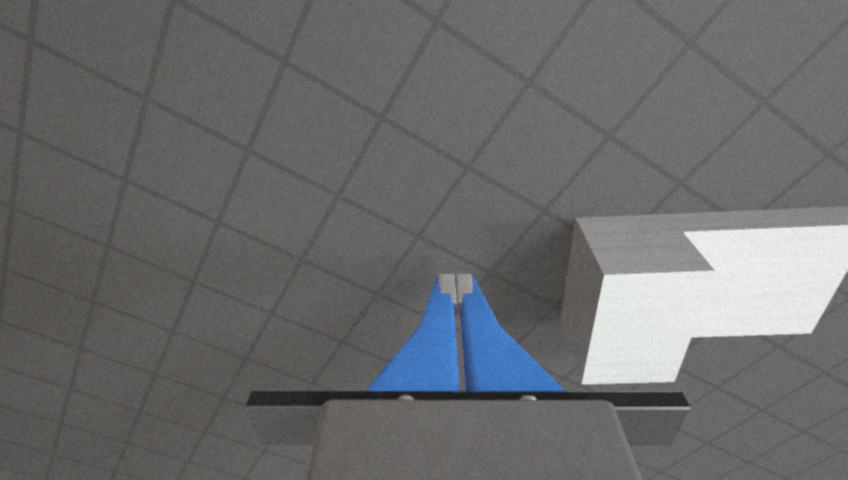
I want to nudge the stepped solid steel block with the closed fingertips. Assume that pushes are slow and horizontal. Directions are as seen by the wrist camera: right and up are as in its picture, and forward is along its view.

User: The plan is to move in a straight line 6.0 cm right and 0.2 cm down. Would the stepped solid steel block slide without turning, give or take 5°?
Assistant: Yes.

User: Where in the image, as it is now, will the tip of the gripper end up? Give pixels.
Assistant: [600, 284]

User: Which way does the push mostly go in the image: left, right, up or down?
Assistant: right

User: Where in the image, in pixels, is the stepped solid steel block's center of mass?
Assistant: [673, 289]

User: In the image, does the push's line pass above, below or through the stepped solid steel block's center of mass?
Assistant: Through it

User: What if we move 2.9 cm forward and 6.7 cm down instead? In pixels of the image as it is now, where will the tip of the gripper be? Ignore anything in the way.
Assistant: [450, 416]
